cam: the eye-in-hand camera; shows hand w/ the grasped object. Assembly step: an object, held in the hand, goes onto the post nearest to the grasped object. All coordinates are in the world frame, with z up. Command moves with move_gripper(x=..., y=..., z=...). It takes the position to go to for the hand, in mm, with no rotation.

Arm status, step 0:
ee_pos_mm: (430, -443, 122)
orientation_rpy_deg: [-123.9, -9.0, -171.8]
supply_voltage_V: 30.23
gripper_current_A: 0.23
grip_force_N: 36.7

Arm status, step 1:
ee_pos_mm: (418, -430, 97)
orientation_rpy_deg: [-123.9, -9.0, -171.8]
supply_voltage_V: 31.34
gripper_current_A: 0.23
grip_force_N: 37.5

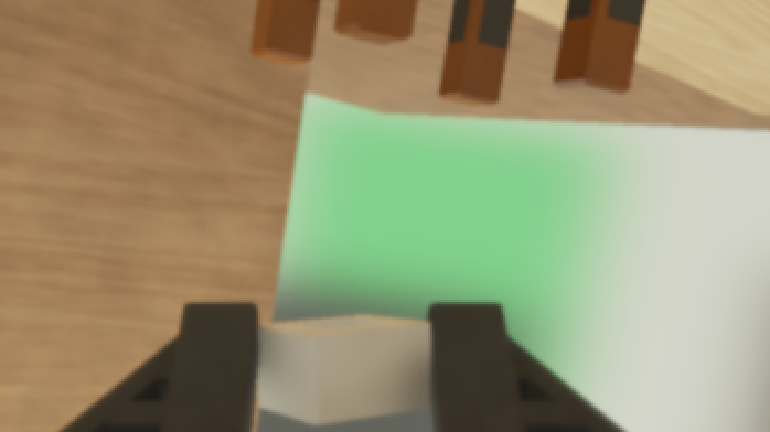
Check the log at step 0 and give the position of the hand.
(430, -443, 122)
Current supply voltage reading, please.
31.34 V
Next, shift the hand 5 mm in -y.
move_gripper(x=418, y=-435, z=97)
